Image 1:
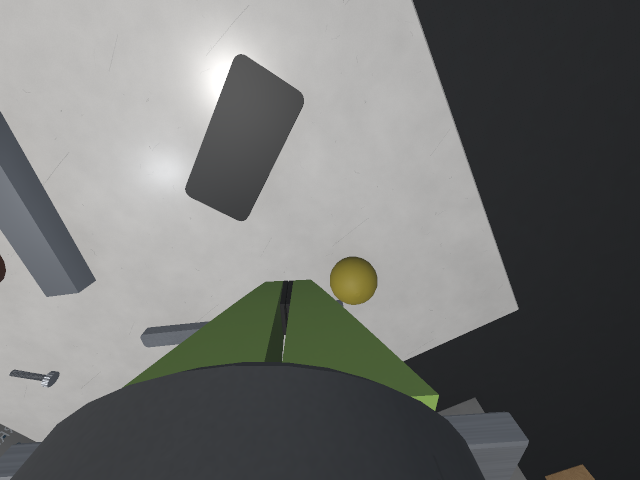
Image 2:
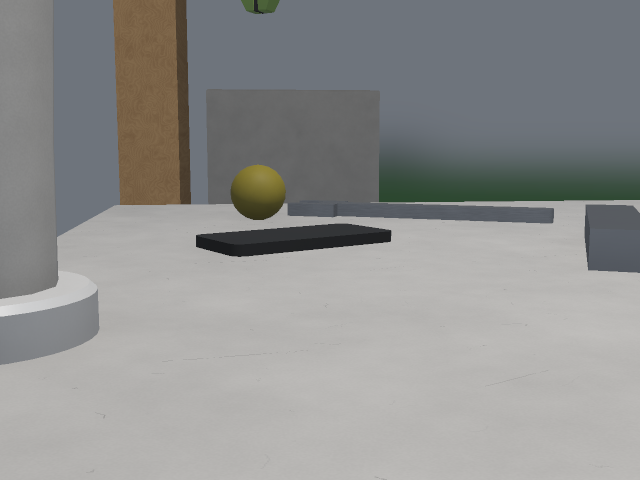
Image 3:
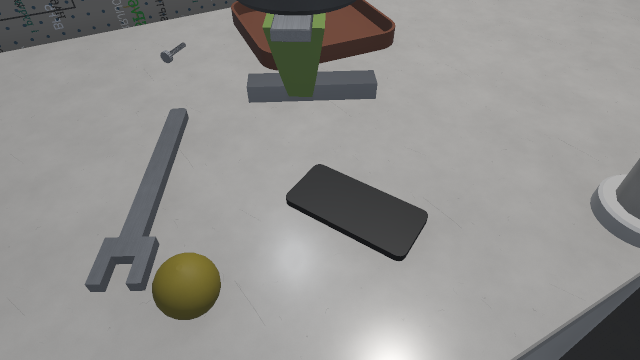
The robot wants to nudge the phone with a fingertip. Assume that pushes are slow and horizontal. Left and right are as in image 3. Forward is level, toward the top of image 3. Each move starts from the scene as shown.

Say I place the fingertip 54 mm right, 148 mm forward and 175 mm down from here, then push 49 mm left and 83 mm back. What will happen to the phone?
It slides, and turns counterclockwise by about 35° (seen from above).

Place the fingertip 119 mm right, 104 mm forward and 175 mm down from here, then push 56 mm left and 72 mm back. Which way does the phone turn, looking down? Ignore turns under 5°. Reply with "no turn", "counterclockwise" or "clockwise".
clockwise

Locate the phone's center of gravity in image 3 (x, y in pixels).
(355, 207)

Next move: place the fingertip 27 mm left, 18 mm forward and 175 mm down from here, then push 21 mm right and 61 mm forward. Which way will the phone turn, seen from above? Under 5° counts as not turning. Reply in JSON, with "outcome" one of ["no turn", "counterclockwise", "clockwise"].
{"outcome": "clockwise"}

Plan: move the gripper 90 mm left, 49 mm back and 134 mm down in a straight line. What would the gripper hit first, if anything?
The ball

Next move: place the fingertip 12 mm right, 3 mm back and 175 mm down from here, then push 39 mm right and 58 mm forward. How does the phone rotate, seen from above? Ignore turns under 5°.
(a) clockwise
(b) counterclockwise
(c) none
c

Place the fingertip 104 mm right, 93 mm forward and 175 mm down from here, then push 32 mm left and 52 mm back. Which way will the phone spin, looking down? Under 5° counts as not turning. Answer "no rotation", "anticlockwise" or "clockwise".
clockwise

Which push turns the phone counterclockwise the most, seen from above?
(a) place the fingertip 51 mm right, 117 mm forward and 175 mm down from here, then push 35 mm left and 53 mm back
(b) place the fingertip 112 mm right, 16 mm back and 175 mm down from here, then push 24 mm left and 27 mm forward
(a)

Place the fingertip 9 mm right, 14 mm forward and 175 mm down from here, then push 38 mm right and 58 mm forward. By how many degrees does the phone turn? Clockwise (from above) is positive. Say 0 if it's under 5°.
35

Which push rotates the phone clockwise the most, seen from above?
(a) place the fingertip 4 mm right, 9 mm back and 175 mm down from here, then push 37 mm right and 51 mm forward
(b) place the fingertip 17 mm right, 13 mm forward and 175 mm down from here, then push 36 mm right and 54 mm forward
(b)

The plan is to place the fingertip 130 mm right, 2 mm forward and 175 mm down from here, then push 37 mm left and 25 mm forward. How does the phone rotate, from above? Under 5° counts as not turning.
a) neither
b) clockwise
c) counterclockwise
a

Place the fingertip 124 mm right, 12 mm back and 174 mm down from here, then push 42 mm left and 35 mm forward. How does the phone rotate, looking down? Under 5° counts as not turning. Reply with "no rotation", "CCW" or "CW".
no rotation

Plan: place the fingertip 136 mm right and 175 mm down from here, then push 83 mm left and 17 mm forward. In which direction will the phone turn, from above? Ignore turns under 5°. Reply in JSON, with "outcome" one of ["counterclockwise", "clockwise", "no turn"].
{"outcome": "clockwise"}

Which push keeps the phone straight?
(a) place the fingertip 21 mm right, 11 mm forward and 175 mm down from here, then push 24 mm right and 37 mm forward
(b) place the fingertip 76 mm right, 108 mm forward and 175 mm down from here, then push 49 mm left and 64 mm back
(a)
